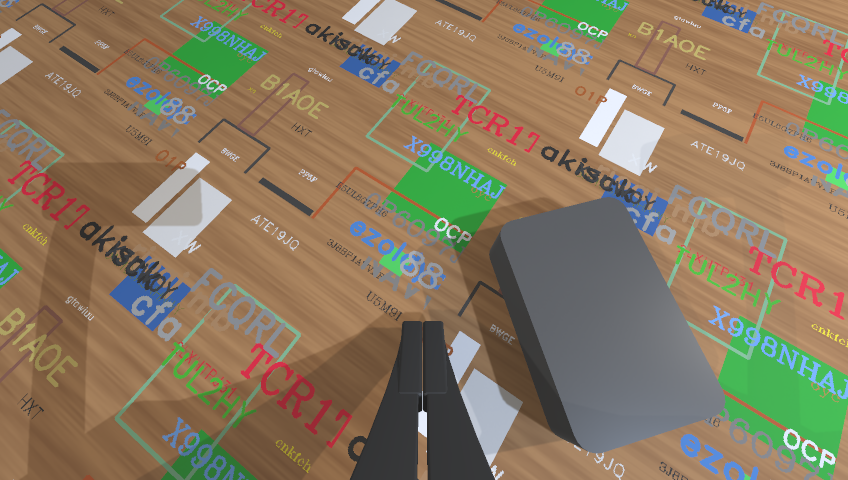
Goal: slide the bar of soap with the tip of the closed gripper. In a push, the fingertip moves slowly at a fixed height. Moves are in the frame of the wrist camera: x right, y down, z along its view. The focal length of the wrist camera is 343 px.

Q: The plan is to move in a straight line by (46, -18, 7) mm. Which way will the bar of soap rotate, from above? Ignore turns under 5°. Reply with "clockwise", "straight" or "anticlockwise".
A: clockwise
